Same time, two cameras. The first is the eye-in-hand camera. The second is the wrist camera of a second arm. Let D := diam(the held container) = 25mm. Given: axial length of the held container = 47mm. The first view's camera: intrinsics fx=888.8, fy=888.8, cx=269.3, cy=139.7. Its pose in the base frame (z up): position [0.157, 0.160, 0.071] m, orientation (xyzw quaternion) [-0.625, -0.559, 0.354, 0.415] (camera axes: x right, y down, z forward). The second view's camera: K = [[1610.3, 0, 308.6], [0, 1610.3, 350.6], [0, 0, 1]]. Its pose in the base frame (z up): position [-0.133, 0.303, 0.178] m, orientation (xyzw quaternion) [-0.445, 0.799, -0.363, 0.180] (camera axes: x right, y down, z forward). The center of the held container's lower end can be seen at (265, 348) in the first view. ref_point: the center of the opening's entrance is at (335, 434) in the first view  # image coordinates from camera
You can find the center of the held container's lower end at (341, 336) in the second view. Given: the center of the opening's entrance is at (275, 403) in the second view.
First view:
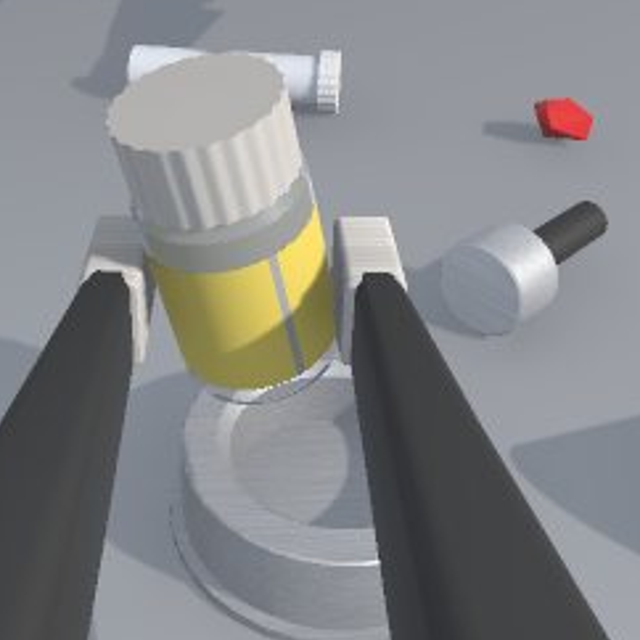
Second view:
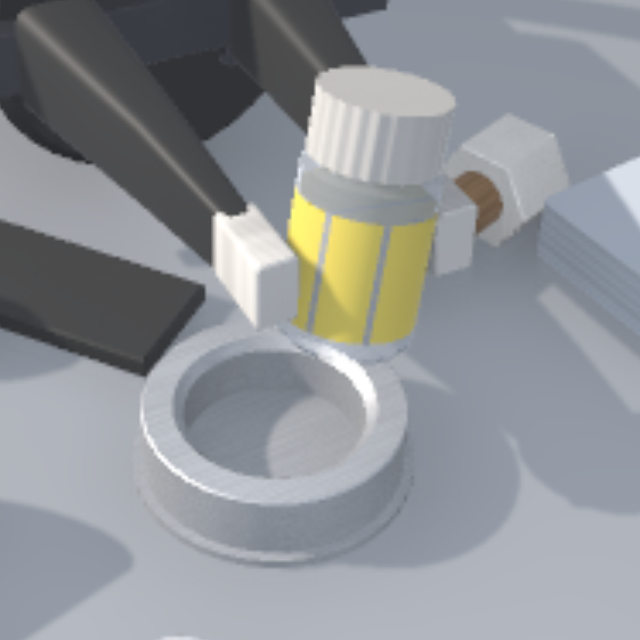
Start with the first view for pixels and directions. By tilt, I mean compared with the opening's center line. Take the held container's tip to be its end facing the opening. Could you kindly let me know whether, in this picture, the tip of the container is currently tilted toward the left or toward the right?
The tip is tilted toward the right.
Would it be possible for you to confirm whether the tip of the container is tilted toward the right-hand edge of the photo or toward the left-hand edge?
It is tilted toward the right-hand edge.
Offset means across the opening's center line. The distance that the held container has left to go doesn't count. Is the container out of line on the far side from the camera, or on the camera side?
On the far side from the camera, 2 mm.
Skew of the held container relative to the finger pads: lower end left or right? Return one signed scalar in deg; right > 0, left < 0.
12
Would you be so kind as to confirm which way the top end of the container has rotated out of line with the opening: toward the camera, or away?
Toward
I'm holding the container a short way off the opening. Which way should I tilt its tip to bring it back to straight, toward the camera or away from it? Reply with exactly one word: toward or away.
toward
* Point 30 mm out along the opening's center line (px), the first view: (345, 276)
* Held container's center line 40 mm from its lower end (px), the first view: (206, 141)
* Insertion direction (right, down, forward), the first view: [-0.02, 0.91, 0.41]
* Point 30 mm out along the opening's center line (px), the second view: (278, 279)
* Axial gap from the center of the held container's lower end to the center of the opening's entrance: 15 mm
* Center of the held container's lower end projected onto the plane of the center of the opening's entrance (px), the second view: (337, 395)
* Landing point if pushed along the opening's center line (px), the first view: (263, 422)
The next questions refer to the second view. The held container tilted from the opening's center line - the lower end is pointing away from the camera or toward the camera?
Toward
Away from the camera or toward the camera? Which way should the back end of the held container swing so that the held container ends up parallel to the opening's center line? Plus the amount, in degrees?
Toward, 14°
